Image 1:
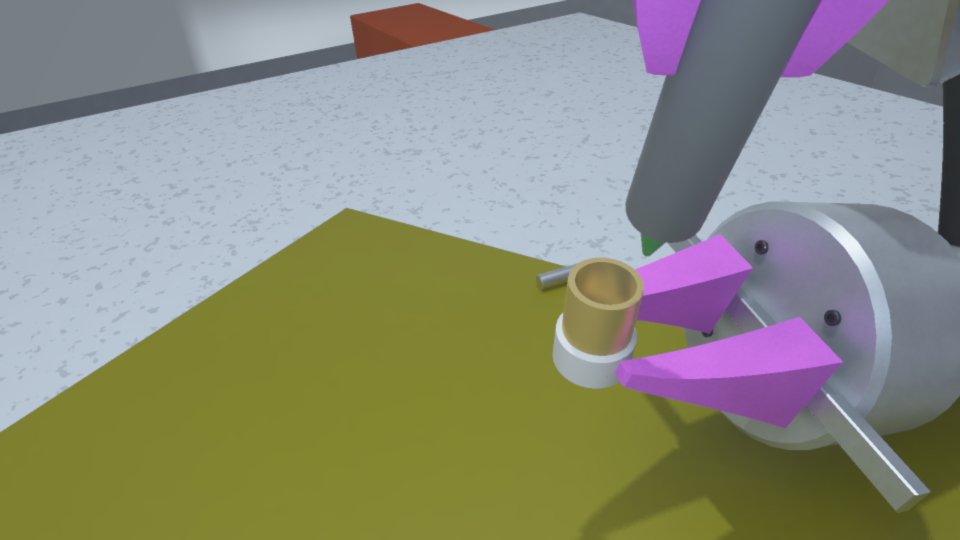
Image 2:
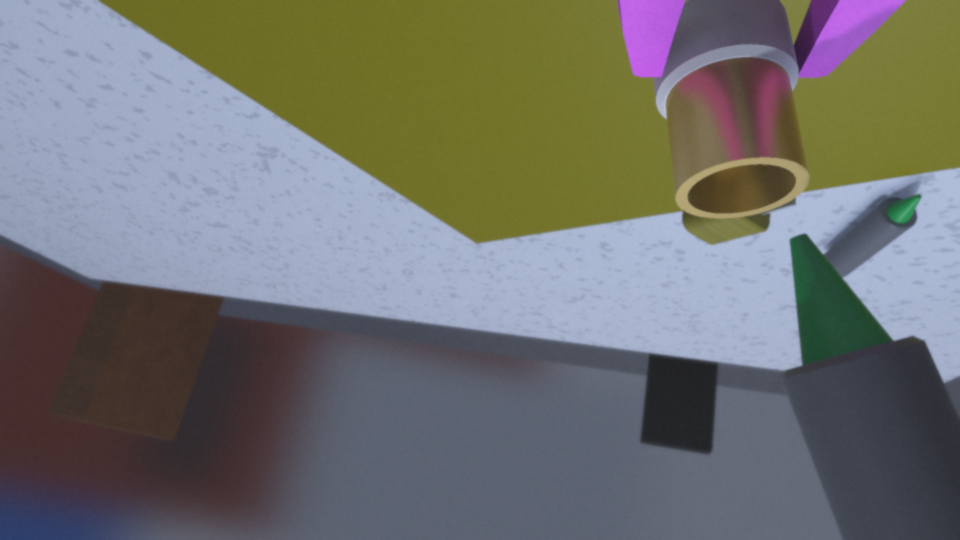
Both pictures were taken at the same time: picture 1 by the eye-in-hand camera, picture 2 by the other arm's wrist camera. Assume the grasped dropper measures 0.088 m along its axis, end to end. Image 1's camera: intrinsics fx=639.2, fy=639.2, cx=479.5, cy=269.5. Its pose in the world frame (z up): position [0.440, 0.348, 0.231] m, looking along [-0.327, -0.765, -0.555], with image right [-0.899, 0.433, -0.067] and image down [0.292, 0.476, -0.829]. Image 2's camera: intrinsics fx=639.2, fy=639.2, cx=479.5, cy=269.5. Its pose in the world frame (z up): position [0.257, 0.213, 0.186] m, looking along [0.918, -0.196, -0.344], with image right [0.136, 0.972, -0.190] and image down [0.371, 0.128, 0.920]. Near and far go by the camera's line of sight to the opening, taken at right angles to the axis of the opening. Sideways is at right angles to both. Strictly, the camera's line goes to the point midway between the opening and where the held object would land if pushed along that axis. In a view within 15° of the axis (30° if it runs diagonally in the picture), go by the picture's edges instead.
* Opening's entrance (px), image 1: (605, 282)
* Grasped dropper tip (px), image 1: (646, 252)
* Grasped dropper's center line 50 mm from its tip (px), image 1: (705, 111)
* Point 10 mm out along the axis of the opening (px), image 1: (611, 254)
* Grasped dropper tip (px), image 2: (797, 236)
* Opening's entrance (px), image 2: (740, 190)
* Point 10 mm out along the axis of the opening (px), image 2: (748, 246)
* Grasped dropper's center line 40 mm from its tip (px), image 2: (917, 522)
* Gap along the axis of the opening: 1.18 cm
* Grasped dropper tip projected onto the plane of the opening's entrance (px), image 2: (784, 165)
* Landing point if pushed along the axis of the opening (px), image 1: (638, 285)
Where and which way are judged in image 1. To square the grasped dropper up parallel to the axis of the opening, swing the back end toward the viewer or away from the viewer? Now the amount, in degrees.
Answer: Away, 16 degrees
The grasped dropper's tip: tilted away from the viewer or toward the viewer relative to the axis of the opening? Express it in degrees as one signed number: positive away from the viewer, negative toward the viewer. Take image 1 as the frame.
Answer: 16
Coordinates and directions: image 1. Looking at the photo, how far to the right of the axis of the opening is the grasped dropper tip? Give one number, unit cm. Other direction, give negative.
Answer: 0.86
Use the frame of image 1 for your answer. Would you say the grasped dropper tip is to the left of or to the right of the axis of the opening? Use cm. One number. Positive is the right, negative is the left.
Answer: 0.86
